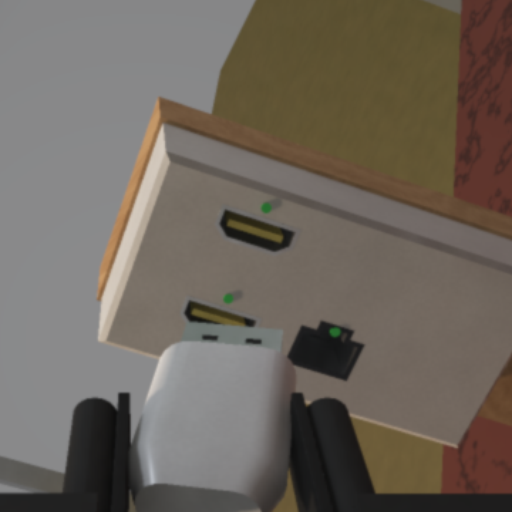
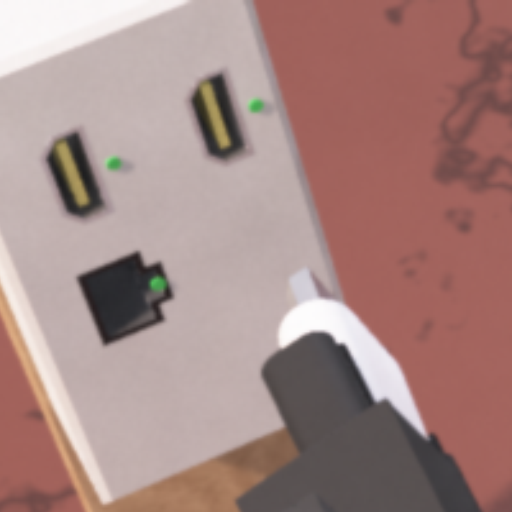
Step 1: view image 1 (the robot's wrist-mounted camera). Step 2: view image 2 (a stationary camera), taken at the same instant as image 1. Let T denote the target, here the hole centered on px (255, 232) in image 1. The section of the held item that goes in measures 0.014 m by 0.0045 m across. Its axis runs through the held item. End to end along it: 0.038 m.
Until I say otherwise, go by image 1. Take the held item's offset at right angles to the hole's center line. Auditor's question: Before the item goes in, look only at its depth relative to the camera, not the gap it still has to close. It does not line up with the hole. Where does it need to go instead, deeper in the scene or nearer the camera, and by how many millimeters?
Deeper in the scene, 3.2 mm
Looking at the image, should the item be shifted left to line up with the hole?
No
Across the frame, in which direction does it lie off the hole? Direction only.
left
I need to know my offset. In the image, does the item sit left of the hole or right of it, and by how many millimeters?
Left of it, 7.8 mm
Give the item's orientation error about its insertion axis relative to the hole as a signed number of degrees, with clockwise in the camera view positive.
-19°
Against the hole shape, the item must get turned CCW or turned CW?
CW
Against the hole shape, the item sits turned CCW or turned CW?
CCW
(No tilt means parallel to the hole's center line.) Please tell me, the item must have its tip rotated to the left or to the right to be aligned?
To the left.
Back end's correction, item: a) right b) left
a
